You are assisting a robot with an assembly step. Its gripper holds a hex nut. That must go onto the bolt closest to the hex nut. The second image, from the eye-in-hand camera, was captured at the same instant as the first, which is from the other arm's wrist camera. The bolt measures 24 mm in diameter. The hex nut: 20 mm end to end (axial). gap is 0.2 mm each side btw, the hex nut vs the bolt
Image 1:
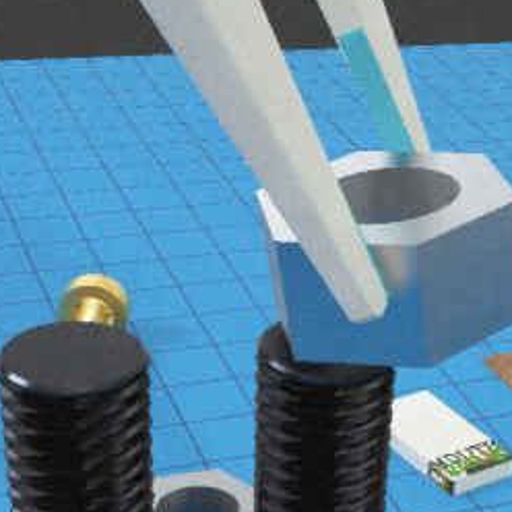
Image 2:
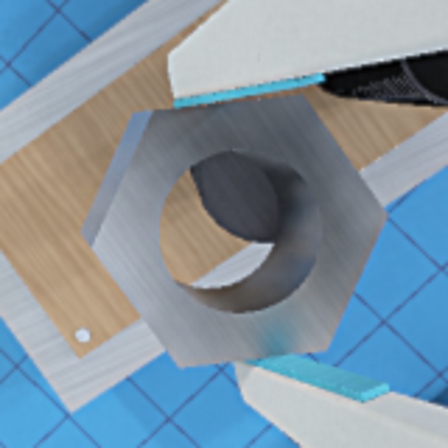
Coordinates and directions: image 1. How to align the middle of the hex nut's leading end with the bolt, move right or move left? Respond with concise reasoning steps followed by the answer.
Leading end at (399, 311), bolt at (327, 343)
Gap along the axis ≈ 6.2 mm
Pushed straight on, it lands at (396, 344)
Its miss has a component of 69.3 px right
Scale that way ≈ 5.98 px/mm
Offset = 69.3 / 5.98 = 11.6 mm
Final answer: Left

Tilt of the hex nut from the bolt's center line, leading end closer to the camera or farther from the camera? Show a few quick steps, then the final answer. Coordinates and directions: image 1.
If it were straight, the hex nut would be seen about 63° from end-on
It's seen about 65° from end-on
Its back end leans 65 - 63 = 2° farther from the camera, so its leading end points closer to the camera
Final answer: Closer

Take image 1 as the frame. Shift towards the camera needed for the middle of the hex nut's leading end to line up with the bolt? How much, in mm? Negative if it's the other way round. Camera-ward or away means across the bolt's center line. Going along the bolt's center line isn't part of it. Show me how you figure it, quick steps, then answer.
Leading end at (399, 311), bolt at (327, 343)
Gap along the axis ≈ 6.2 mm
Pushed straight on, it lands at (396, 344)
Its miss has a component of 4.2 px farther from the camera
Scale that way ≈ 2.85 px/mm
Offset = 4.2 / 2.85 = 1.5 mm
Final answer: 1.5

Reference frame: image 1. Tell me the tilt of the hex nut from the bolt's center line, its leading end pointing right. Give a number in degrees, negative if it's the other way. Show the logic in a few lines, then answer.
Leading end at (399, 311)
20 mm back along its center line: (385, 196)
If it were straight, that would be at (407, 198)
The difference has a component of 22.4 px left
At about 6.32 px/mm, that's 22.4 / 6.32 = 3.5 mm
Its back end leans asin(3.5 / 20) = 10° that way, so its leading end points right
Final answer: 10
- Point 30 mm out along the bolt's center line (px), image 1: (335, 172)
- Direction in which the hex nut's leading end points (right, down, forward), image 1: [0.07, 0.84, 0.53]
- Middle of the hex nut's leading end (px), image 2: (208, 217)
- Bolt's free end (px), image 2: (265, 179)
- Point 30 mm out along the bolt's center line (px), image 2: (290, 202)
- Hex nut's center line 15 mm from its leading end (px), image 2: (231, 227)
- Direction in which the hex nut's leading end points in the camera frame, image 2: [-0.03, -0.05, 1.00]
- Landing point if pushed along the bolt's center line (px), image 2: (206, 212)

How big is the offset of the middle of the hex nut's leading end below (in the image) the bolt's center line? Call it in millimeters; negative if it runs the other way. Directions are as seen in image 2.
6.0

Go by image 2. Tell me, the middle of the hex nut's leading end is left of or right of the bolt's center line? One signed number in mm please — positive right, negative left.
-10.0

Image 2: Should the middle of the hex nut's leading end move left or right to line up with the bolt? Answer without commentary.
Right
